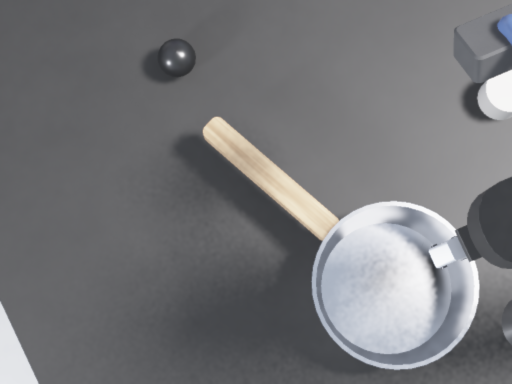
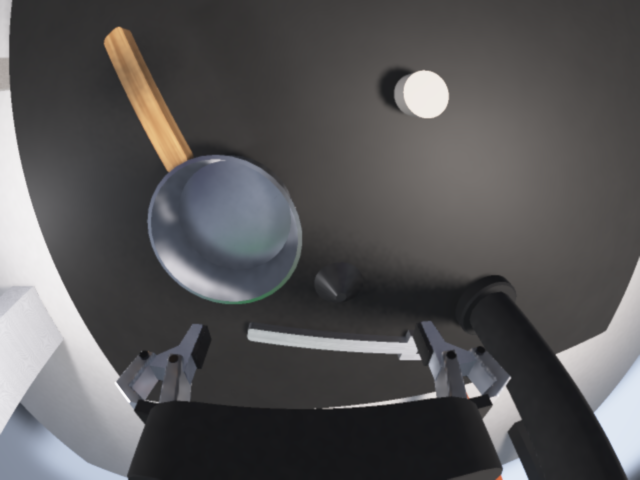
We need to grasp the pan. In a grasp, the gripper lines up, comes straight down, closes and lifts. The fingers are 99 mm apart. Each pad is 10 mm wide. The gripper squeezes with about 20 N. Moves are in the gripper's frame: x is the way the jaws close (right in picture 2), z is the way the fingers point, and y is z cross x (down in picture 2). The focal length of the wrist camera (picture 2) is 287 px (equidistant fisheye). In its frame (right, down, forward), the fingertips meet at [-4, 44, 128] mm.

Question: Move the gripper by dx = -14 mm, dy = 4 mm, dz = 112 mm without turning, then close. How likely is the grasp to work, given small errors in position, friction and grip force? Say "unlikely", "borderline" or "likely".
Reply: unlikely

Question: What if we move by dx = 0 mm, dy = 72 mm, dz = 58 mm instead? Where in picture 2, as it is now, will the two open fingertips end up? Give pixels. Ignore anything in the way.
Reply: [249, 346] and [374, 345]

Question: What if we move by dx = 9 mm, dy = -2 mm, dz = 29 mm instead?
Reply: [238, 295] and [415, 291]
